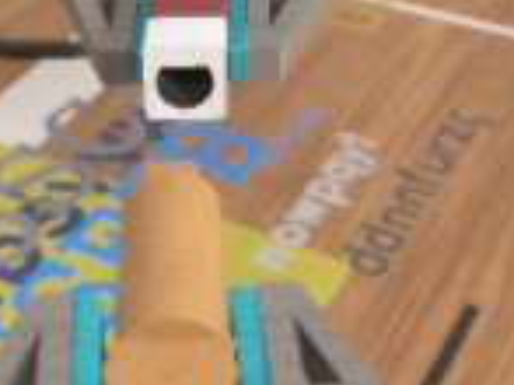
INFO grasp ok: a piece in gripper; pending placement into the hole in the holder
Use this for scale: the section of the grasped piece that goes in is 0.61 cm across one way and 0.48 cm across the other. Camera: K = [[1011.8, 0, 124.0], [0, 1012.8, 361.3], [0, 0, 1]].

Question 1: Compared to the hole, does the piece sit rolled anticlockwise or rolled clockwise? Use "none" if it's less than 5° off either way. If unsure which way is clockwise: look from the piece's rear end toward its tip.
none
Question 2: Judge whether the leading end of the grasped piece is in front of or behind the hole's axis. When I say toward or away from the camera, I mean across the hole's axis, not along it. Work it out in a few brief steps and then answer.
Tip at [170, 174], hole at [184, 82]
Gap along the axis ≈ 15.4 mm
Pushed straight in, it lands at [177, 99]
Its miss has a component of 16.7 px away from the viewer
Scale that way ≈ 7.75 px/mm
Offset = 16.7 / 7.75 = 2.2 mm
So: Behind
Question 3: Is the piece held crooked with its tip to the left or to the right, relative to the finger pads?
Right
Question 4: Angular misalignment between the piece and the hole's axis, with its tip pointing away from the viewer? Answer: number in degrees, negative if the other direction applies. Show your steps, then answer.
If it were straight, the piece would be seen about 34° from end-on
It's seen about 37° from end-on
Its rear end leans 37 - 34 = 3° away from the viewer, so its tip points toward the viewer
So: -3
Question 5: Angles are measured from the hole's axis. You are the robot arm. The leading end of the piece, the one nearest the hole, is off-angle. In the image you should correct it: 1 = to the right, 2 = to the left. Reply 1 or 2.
1
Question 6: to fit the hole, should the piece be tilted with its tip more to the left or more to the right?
right
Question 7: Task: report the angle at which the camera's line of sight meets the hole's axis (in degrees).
29
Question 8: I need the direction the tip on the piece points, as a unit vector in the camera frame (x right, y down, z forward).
[0.03, -0.74, 0.67]
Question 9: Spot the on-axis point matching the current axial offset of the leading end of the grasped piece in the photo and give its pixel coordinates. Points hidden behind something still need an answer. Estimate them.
[177, 157]
